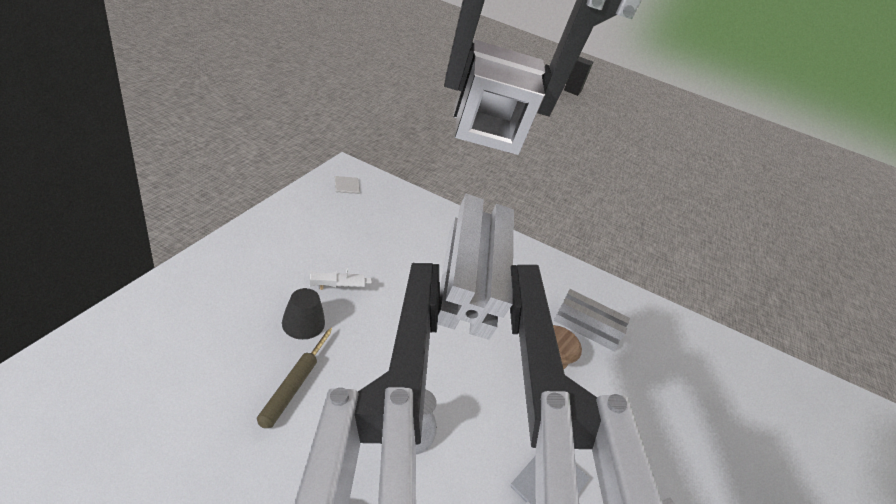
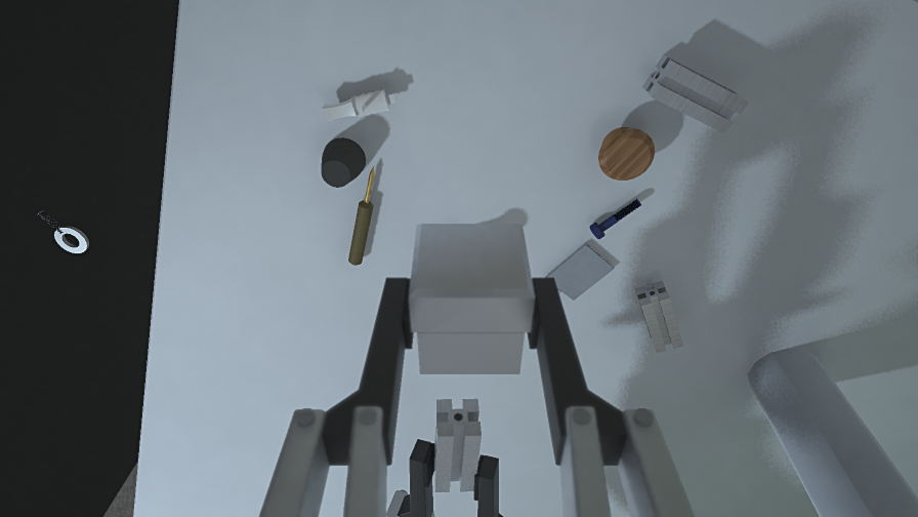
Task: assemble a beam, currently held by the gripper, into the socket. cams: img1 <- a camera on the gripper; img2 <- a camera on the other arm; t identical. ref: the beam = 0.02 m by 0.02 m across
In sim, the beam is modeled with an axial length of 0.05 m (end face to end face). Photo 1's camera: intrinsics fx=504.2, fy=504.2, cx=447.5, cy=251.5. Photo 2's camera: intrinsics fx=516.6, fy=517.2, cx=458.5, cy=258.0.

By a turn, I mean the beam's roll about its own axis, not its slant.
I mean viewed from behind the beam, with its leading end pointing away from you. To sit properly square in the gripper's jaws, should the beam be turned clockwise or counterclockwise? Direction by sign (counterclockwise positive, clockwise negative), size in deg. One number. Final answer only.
19
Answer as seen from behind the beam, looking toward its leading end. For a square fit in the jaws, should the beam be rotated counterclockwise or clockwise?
Counterclockwise
